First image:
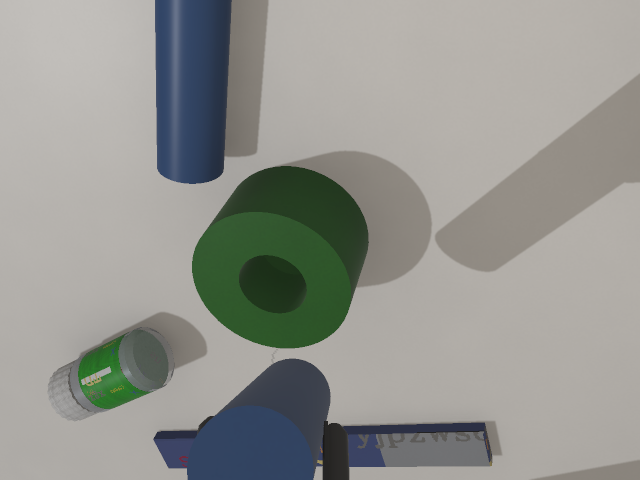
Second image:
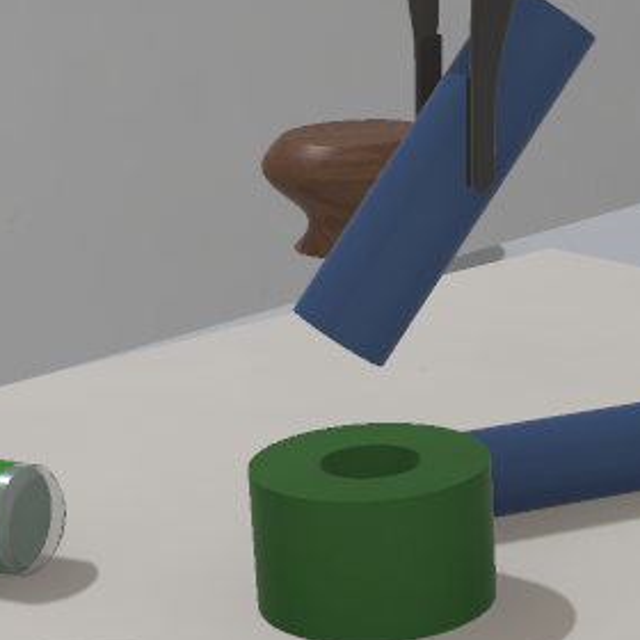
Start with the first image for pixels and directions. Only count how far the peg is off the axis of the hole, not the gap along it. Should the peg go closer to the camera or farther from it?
Closer

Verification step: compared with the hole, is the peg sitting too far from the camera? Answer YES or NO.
YES

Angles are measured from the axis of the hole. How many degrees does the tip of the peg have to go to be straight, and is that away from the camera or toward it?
37°, toward the camera

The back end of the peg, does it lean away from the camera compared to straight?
No

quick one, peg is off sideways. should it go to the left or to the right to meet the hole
to the left

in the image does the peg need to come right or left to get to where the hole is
left

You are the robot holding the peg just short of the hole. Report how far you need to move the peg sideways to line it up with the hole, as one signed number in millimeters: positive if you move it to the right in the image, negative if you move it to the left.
-16.3 mm
